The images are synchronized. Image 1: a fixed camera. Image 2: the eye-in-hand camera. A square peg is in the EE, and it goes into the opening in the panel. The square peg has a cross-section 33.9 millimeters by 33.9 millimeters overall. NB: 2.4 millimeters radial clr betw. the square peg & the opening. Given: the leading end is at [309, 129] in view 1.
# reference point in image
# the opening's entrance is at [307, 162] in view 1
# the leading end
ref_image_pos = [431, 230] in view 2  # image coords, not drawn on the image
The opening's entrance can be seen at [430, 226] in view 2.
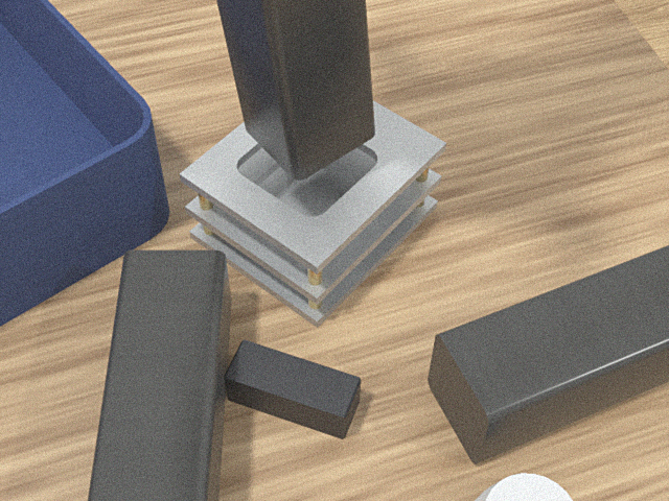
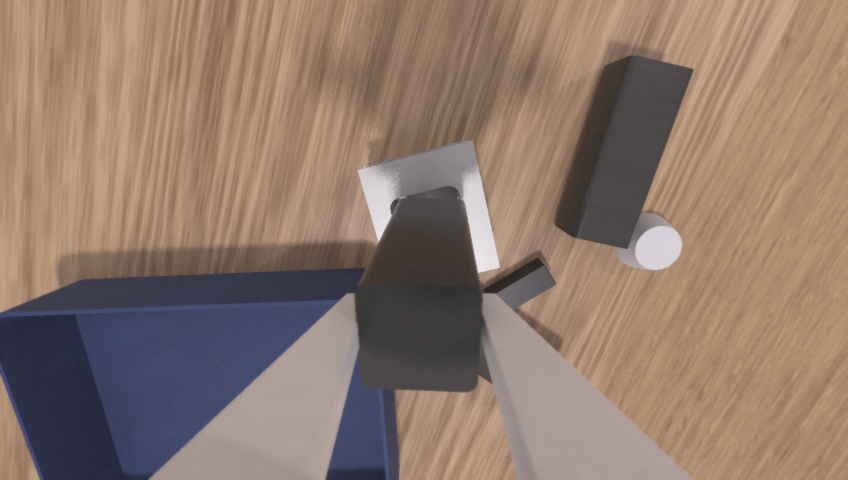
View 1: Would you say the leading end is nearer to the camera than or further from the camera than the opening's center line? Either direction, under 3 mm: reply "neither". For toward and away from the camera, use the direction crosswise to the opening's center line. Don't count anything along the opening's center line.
neither
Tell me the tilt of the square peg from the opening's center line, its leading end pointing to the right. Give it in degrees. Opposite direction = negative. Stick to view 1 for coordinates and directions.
+5.5
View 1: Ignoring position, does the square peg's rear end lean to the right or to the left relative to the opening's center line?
Left
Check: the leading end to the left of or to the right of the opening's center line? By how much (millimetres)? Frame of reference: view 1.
0.9 mm right
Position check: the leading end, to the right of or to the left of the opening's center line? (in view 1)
Right
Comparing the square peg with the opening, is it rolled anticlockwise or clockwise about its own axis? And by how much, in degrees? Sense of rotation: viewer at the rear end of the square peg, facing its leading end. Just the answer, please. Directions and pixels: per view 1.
14.3° clockwise
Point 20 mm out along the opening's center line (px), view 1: [306, 121]
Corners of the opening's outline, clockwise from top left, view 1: [229, 166], [301, 106], [384, 157], [313, 222]
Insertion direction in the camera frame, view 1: [-0.01, 0.60, 0.80]
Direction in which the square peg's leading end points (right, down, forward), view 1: [0.08, 0.59, 0.80]
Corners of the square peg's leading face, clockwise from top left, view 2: [397, 197], [465, 198], [463, 262], [398, 260]
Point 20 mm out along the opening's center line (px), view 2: [431, 235]
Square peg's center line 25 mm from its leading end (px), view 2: [429, 248]
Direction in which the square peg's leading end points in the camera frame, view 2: [0.06, -0.33, 0.94]
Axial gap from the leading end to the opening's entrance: 15.5 mm
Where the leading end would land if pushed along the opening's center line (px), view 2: [430, 224]
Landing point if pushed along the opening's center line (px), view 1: [310, 160]
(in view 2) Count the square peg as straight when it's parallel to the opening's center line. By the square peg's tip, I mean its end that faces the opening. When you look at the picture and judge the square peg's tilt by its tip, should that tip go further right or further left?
The tip should go further left.
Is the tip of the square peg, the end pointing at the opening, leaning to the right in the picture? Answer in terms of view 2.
Yes
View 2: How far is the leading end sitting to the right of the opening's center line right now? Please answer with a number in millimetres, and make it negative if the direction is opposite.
0.0
